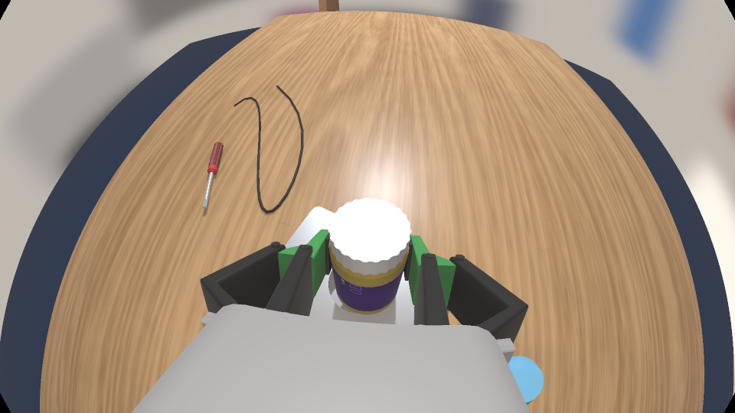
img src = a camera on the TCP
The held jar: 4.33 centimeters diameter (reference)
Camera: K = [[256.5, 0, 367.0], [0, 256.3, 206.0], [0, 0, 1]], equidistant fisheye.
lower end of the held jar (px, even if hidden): (366, 287)
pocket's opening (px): (359, 282)
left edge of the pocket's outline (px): (328, 284)
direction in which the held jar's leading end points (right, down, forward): [-0.03, 0.69, 0.72]
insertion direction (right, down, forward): [0.01, 0.56, 0.83]
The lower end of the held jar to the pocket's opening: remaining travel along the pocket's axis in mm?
Unclear from this far: roughly 5 to 25 mm. A closer look would help.
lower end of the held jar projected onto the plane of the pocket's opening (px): (366, 289)
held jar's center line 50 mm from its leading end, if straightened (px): (365, 261)
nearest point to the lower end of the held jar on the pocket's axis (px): (359, 280)
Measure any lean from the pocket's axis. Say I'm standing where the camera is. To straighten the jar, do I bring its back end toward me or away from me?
Toward
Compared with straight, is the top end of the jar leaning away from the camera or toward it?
Away
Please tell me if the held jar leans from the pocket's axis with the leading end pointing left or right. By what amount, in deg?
left, 3 degrees
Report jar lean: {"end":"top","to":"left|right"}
{"end":"top","to":"right"}
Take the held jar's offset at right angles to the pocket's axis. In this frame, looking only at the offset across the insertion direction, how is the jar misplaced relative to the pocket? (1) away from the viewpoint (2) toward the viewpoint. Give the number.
2
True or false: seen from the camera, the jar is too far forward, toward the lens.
True
